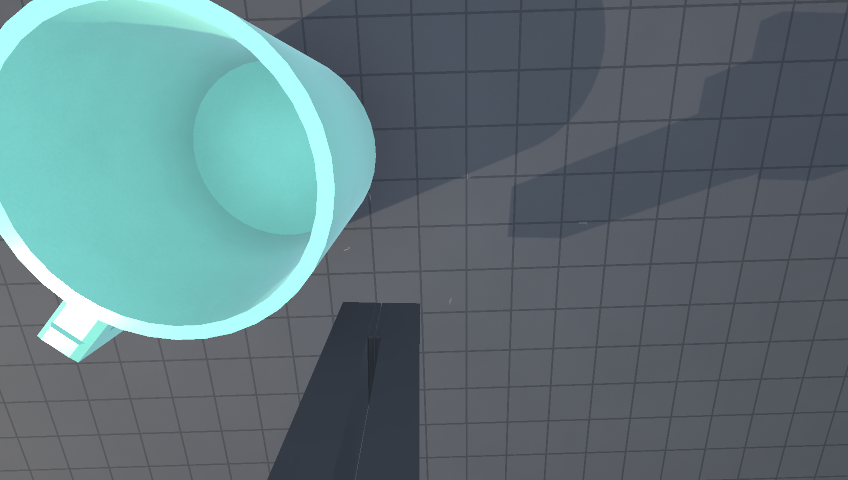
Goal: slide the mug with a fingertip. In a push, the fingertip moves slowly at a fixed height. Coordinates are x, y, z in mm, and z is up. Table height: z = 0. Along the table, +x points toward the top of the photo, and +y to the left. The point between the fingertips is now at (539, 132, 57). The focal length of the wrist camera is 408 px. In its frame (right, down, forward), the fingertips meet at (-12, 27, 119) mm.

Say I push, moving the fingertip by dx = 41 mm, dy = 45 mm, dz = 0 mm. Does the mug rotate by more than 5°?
No.
